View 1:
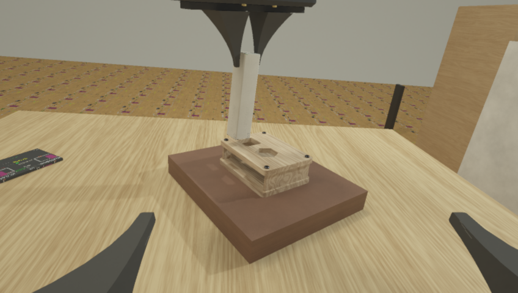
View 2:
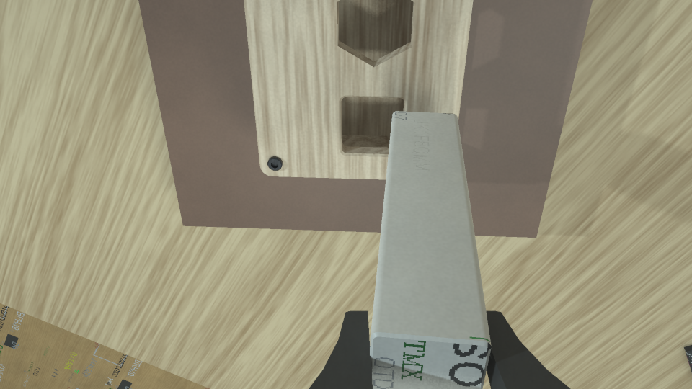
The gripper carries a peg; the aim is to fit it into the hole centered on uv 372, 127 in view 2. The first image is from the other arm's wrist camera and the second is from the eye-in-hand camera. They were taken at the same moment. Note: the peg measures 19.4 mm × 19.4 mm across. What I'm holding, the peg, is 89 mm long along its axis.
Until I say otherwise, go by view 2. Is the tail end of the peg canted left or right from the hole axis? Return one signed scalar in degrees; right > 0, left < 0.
-3
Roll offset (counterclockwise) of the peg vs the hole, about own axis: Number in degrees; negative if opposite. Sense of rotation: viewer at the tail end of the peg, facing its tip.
0
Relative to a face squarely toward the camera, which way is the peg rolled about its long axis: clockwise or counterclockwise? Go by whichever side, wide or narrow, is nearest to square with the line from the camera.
clockwise
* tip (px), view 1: (238, 136)
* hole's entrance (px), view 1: (249, 141)
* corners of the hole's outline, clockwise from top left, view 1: (236, 139), (251, 137), (261, 143), (246, 146)
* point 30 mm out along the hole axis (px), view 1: (251, 116)
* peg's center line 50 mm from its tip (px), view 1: (243, 91)
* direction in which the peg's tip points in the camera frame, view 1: [-0.13, 0.93, 0.35]
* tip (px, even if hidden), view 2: (422, 140)
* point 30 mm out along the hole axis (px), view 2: (370, 173)
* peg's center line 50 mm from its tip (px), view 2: (424, 238)
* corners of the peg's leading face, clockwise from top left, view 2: (394, 111), (456, 114), (449, 168), (391, 164)
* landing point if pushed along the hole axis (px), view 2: (420, 127)
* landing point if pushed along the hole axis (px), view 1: (237, 143)
